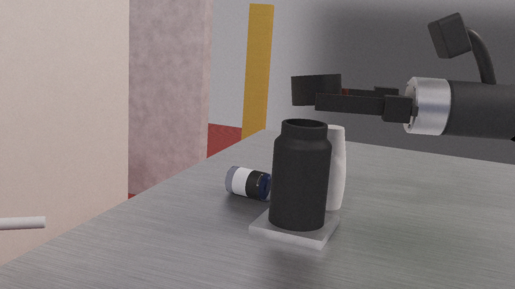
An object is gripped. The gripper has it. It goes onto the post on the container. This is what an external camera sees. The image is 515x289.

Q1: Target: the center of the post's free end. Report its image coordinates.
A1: (304, 122)

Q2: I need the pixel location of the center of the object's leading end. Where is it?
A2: (316, 104)

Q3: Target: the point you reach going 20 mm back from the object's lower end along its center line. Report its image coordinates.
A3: (316, 85)

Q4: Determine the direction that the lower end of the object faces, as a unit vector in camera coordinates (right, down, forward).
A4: [0.05, 0.99, 0.12]

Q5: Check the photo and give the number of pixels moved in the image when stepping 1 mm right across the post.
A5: 1.0

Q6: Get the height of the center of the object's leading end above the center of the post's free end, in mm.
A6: 14.7

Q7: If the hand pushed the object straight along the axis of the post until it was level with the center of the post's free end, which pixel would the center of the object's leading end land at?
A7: (315, 118)

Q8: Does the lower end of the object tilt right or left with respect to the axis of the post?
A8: right

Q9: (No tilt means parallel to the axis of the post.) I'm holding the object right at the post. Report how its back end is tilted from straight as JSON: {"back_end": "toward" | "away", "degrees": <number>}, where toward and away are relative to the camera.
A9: {"back_end": "away", "degrees": 7}

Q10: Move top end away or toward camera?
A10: toward

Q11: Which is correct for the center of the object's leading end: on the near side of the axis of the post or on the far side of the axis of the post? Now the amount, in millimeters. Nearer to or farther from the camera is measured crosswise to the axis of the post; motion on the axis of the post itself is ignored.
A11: Hard to tell from this view: somewhere between 16.0 mm to the far side and 37.0 mm to the far side. I'd look again from closer, or from another side.

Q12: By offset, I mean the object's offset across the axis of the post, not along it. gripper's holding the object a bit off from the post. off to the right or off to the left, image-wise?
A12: to the right

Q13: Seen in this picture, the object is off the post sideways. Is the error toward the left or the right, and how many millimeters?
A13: Toward the right, 10.3 mm

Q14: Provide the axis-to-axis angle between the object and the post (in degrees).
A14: 10
